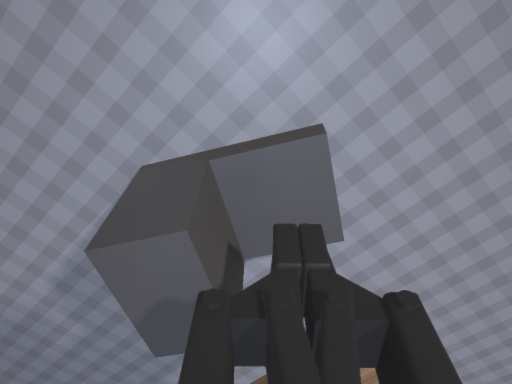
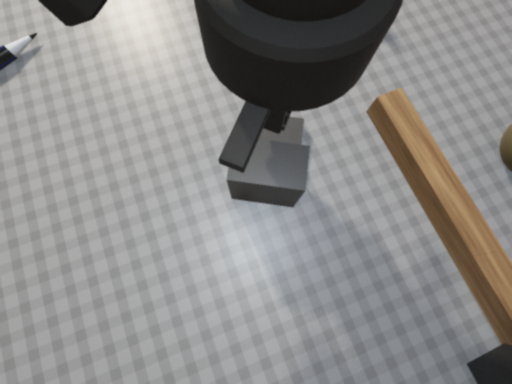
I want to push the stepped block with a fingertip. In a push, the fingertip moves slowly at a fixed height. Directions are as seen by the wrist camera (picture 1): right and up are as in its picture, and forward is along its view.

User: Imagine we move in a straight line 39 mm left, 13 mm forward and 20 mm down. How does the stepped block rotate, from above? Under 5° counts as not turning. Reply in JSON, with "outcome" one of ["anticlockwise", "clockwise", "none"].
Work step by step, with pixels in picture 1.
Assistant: The push goes from (295, 249) to (179, 300).
In picture 1, it goes mostly left.
The center of mass is at (207, 235). Projected to the push's height, it's at (200, 268).
The push's line passes below the center of mass.
Pushing left, below the center of mass, turns it clockwise.
Answer: {"outcome": "clockwise"}

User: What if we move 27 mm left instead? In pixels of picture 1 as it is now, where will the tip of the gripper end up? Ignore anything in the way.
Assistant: (207, 249)

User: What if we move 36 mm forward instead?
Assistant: (285, 234)

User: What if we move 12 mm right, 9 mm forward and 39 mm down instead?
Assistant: (328, 360)

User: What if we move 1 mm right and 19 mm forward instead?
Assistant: (292, 240)

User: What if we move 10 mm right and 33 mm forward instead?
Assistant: (310, 235)

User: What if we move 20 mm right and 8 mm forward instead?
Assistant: (352, 245)
